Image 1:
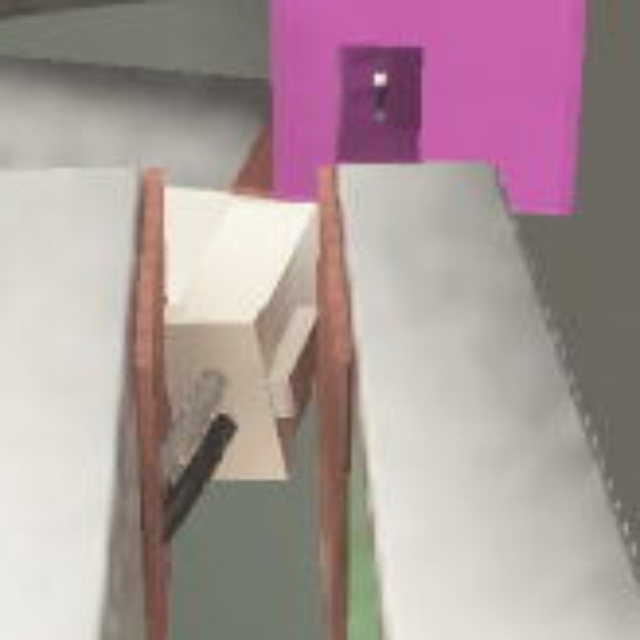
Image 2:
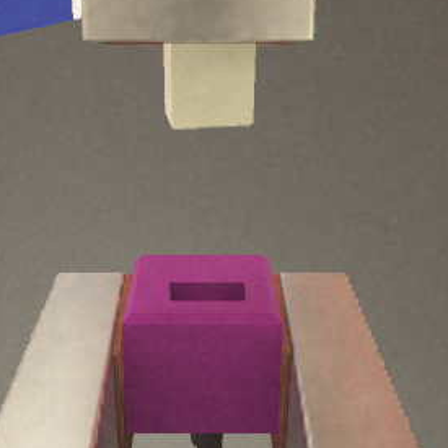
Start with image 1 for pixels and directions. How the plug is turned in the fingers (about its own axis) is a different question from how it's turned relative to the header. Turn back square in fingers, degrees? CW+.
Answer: +10°
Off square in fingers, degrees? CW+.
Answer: -10°
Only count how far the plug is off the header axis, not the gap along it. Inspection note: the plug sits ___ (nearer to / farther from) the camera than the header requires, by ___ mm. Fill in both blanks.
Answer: Farther from, 0.7 mm
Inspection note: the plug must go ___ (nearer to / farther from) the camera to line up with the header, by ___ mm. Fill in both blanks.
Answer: Nearer to, 0.7 mm
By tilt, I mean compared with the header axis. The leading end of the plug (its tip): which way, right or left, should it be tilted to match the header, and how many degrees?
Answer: Left, 9°
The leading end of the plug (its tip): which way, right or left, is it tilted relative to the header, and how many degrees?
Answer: Right, 9°
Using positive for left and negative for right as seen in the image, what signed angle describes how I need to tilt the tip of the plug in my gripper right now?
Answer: 9°
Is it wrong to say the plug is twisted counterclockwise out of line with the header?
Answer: No
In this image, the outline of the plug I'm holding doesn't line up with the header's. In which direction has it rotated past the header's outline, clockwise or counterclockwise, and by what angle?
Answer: Counterclockwise, 10°.
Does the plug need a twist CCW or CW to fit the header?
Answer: It needs a 10° twist CW.
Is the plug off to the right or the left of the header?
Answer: It's off to the left.
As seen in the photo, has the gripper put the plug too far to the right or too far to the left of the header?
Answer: It has put it too far to the left.
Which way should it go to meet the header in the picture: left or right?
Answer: Right
